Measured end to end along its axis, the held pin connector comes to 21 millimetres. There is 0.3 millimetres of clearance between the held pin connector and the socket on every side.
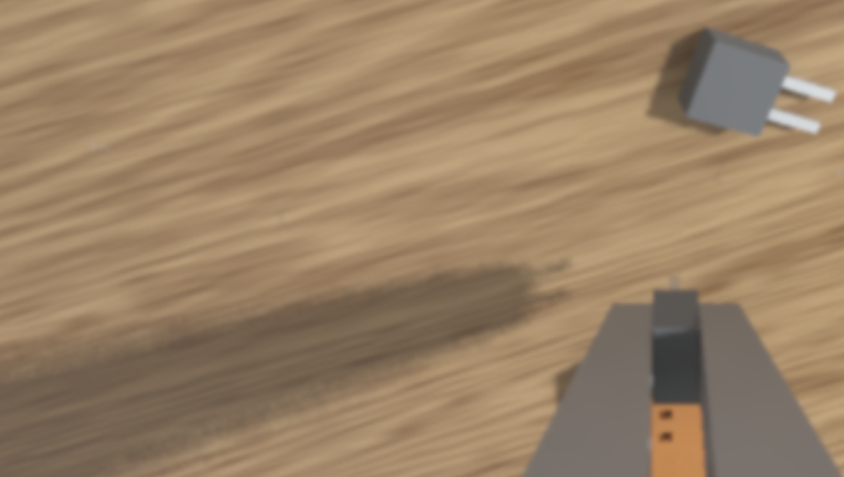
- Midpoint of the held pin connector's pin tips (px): x=674, y=296
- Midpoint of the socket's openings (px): x=665, y=427
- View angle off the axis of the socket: 43.4°
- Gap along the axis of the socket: 6.8 mm
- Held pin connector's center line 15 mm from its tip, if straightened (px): x=696, y=358
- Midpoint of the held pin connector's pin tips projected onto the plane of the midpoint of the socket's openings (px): x=664, y=271
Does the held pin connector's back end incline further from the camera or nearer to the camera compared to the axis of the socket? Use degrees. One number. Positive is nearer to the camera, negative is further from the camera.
+11.6
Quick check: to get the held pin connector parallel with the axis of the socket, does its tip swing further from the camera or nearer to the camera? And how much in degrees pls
11.6° nearer
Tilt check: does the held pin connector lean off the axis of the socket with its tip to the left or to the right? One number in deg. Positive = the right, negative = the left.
+8.3
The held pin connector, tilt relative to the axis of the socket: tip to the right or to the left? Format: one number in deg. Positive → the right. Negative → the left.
+8.3
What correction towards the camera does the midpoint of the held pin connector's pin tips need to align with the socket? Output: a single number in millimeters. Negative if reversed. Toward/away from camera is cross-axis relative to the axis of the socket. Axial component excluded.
-30.8
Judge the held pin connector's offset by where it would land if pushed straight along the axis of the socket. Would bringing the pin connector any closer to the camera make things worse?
Yes
